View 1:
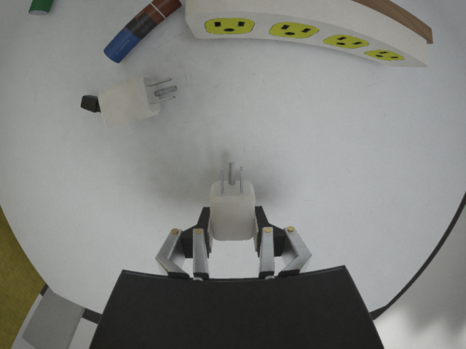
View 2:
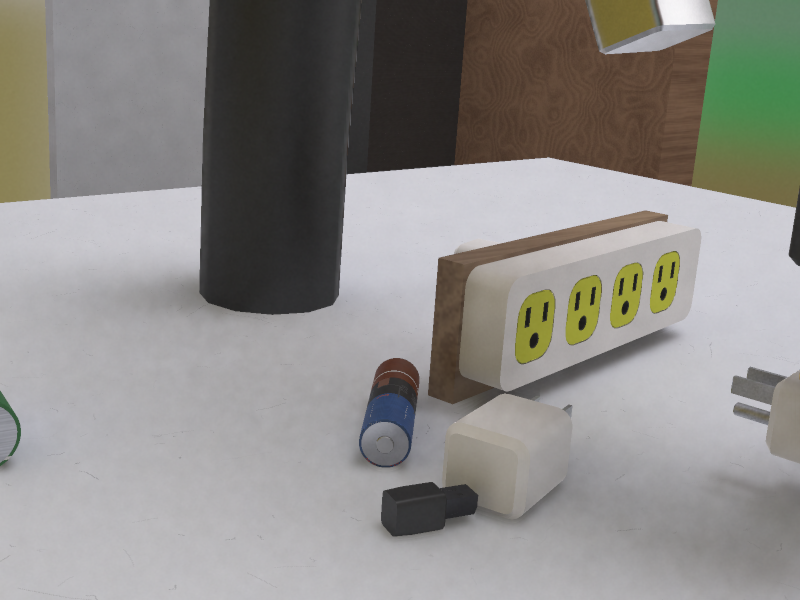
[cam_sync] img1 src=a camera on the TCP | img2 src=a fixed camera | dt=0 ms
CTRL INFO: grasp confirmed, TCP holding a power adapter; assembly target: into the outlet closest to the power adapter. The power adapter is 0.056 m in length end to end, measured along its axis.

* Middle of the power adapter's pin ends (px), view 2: [737, 392]
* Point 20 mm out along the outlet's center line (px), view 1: [229, 58]
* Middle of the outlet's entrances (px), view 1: [229, 27]
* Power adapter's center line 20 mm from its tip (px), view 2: [793, 409]
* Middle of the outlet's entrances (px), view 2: [535, 326]
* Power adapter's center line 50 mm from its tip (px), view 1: [232, 225]
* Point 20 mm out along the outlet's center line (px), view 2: [578, 339]
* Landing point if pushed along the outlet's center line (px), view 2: [534, 332]
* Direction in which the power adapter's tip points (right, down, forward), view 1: [-0.01, -0.91, -0.41]
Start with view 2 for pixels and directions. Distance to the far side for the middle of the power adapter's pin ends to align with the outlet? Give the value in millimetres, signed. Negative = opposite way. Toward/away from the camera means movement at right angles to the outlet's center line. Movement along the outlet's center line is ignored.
-1
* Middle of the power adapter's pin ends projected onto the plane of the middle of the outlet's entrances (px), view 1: [229, 28]
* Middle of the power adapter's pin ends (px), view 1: [231, 165]
